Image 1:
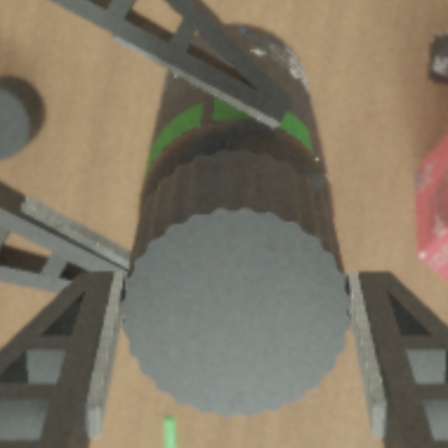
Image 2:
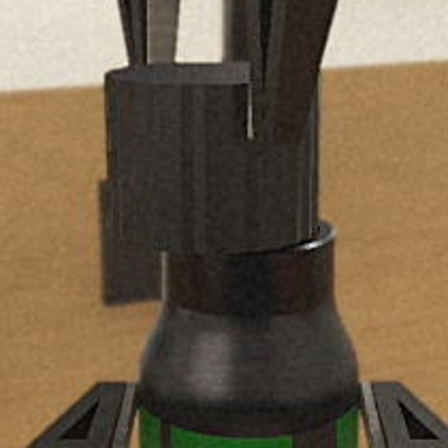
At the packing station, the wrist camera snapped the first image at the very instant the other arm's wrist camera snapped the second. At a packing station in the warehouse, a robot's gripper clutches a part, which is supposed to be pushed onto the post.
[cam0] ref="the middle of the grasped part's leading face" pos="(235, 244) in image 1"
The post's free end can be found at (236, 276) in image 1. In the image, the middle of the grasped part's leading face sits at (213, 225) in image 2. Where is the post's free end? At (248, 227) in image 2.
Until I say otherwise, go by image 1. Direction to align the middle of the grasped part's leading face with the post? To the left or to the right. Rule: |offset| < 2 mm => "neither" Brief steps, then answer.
Leading end at (235, 244), post at (236, 276)
Gap along the axis ≈ 1.1 mm
Pushed straight on, it lands at (235, 241)
Its miss has a component of 0.4 px to the left
Scale that way ≈ 6.23 px/mm
Offset = 0.4 / 6.23 = 0.1 mm
=> neither
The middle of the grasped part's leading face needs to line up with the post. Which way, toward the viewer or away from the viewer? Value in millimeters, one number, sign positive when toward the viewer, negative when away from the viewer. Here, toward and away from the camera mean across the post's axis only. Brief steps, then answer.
Image 1: leading end at (235, 244), post at (236, 276)
Image 2: leading end at (213, 225), post at (248, 227)
Let g be the gap along the axis, d the offset away from image 1's camera, and s the offset to the right in image 1
s ≈ -0.1 mm
In image 1 it looks -5.0 mm out along the axis: 0.44 g + 0.9 d = -5.0
In image 2 it looks 0.3 mm out along the axis: 0.97 g + 0.12 d + 0.22 s = 0.3
Solving: g = 1.1 mm, d = -6.1 mm
=> -6.1
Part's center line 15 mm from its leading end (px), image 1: (235, 287)
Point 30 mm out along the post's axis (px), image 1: (236, 375)
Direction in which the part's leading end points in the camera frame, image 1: [0.01, -0.26, 0.97]
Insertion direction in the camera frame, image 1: [0.01, -0.26, 0.97]
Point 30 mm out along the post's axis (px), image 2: (248, 33)
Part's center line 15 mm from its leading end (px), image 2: (213, 128)
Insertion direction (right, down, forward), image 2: [0.00, 0.97, 0.23]
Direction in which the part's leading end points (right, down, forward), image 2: [0.00, 0.97, 0.23]
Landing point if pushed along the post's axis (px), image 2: (214, 232)
